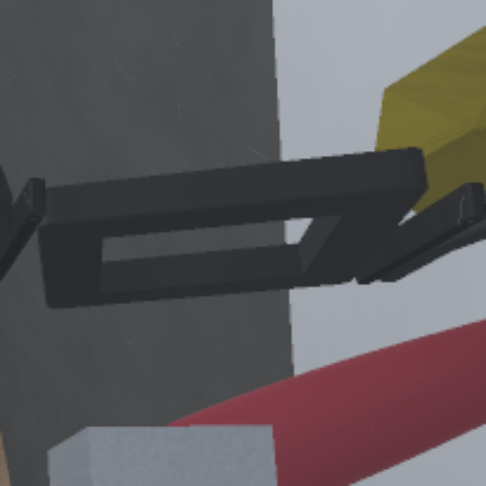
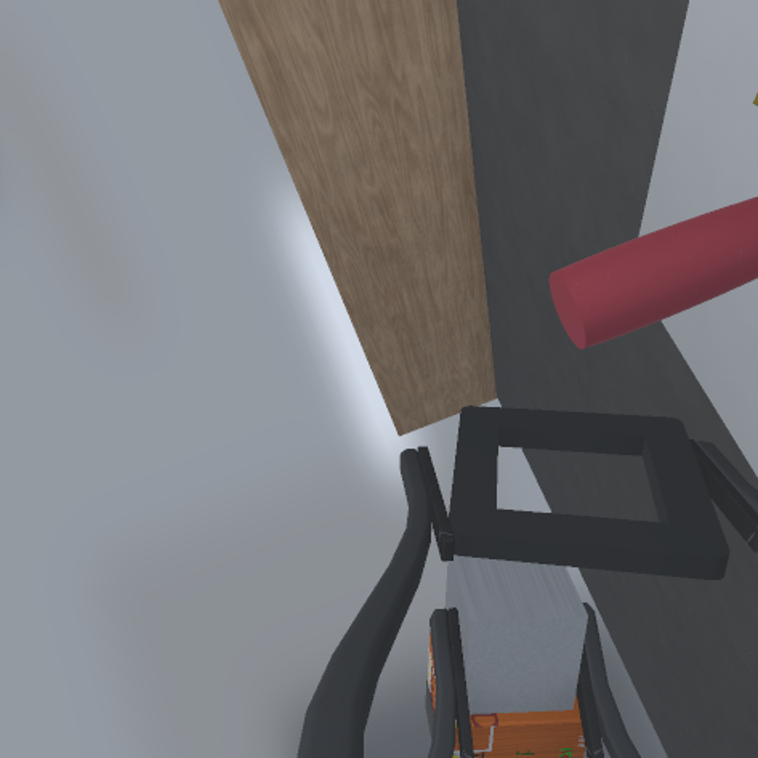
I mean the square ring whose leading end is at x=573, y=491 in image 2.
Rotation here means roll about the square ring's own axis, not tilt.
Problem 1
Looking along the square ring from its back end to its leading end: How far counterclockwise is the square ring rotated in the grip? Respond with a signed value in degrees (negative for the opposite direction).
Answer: -14
